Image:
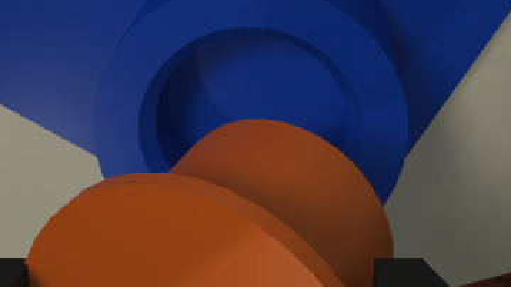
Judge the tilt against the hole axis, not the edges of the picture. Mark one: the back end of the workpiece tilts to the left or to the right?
left
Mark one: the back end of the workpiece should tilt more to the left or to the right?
right
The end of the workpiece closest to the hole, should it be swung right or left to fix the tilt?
It should be swung left.
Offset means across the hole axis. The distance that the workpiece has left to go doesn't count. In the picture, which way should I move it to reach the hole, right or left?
left
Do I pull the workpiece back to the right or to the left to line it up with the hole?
left
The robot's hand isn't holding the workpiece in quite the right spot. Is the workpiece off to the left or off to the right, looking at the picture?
It's off to the right.
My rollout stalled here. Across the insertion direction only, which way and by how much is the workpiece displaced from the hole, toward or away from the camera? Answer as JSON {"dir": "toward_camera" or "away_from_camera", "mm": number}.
{"dir": "toward_camera", "mm": 1}
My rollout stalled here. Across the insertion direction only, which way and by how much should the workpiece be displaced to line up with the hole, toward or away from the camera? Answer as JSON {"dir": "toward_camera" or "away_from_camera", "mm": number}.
{"dir": "away_from_camera", "mm": 1}
